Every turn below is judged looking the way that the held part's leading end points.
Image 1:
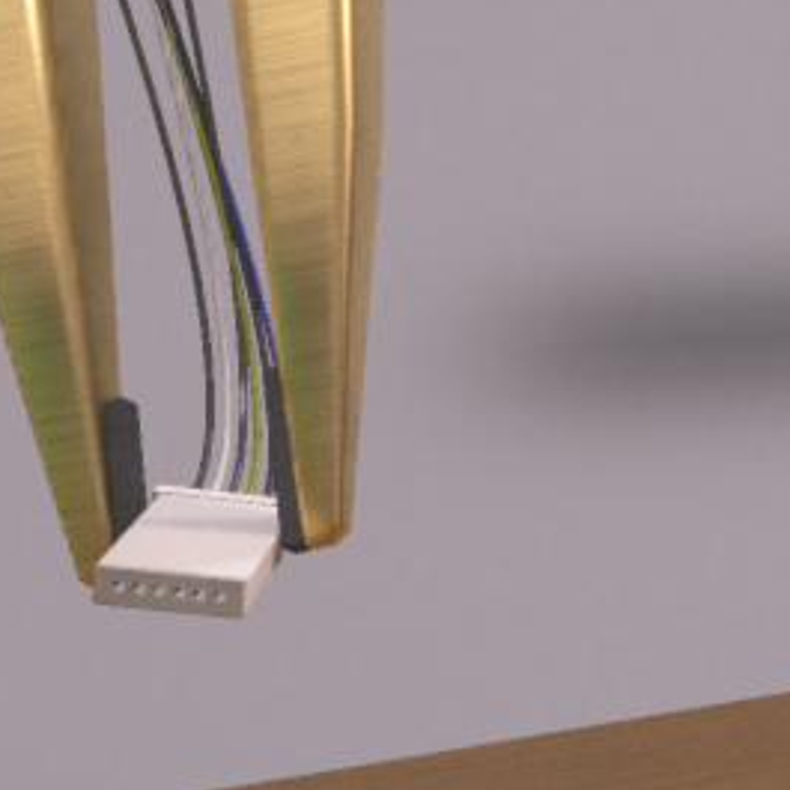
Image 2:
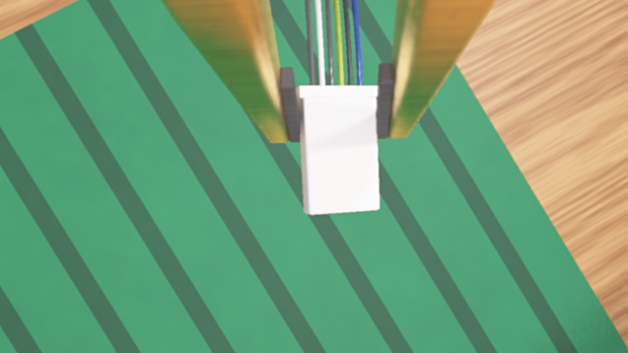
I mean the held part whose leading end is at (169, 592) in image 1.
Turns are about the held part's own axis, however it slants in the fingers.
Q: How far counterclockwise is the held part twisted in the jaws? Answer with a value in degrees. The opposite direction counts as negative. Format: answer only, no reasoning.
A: 19.1
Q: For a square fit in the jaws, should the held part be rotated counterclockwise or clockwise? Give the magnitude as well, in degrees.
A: Clockwise, 19.1 degrees
